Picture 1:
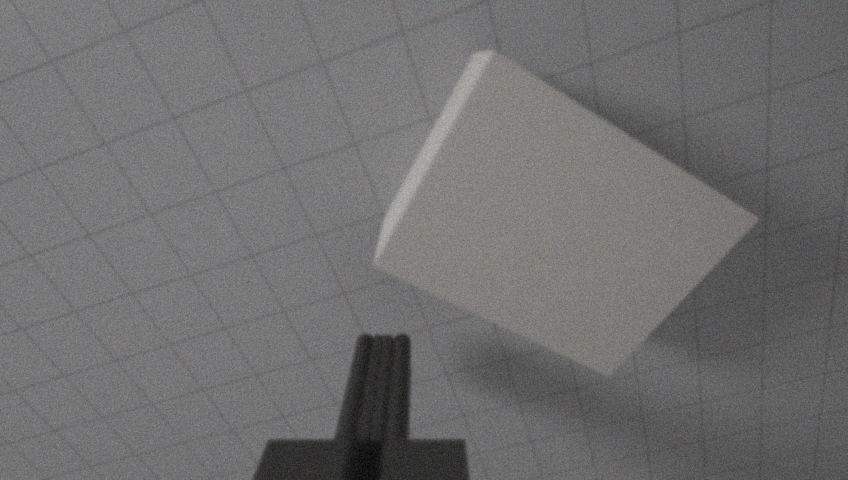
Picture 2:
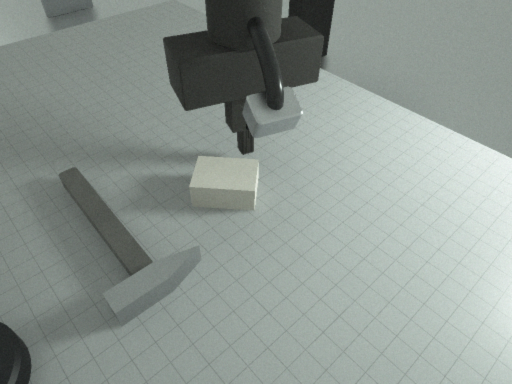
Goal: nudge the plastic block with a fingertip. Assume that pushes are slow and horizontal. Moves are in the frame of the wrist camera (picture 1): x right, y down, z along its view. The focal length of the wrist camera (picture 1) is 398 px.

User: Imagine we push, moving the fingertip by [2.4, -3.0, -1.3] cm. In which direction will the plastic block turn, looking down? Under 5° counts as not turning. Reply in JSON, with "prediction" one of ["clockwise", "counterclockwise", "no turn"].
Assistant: {"prediction": "clockwise"}
